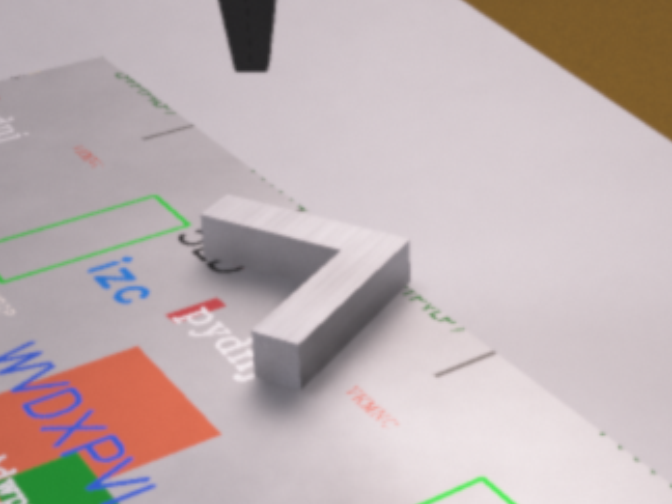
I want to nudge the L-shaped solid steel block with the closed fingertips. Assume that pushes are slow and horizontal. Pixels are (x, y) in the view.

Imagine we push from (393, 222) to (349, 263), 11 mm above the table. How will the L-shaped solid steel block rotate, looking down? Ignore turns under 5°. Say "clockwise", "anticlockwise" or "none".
clockwise
